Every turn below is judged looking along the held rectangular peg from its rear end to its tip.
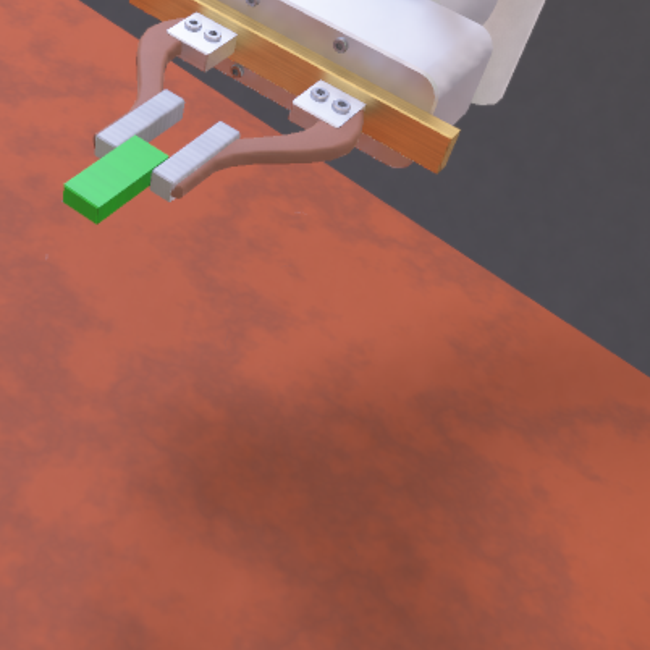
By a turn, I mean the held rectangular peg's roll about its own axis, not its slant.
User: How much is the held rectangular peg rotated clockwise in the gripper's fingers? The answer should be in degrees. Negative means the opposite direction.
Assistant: -0.5
